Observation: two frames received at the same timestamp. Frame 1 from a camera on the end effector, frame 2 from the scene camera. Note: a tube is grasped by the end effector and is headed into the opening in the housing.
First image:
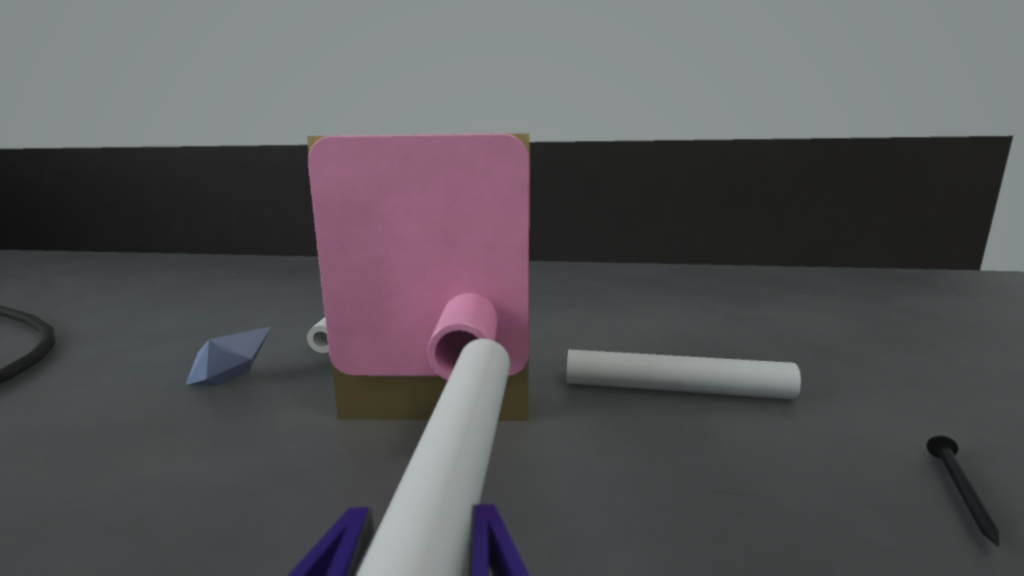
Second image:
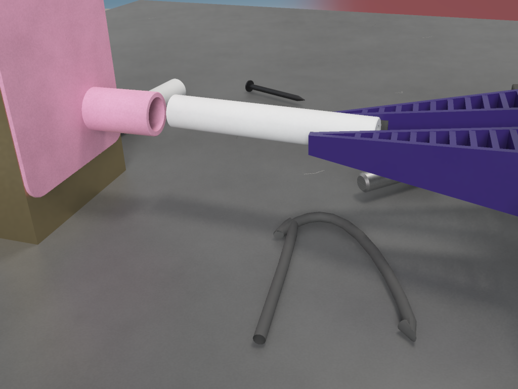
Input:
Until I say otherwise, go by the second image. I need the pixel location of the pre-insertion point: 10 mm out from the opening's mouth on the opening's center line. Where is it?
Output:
(175, 116)

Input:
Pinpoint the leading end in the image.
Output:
(174, 110)

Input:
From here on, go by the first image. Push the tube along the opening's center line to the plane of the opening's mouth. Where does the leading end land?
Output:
(485, 356)

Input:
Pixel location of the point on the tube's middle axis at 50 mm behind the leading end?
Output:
(454, 450)

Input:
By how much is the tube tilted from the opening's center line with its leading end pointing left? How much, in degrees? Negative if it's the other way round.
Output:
-4

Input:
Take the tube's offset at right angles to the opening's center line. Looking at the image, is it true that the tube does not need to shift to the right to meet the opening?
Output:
Yes

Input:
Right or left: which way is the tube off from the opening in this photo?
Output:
It's off to the right.

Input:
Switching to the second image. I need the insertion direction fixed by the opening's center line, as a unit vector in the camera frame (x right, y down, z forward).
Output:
[-0.95, -0.12, 0.30]

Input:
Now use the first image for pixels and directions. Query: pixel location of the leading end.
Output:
(484, 362)

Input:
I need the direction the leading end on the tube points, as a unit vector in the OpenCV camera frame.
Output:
[0.11, -0.28, 0.95]

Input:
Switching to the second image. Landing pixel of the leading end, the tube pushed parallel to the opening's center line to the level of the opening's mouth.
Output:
(164, 110)

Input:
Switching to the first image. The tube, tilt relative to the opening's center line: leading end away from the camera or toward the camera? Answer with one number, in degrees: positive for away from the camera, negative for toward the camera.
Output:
-1

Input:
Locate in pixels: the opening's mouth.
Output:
(459, 353)

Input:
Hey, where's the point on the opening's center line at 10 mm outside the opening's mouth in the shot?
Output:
(456, 366)

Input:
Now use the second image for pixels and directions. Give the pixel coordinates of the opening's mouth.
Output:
(156, 114)
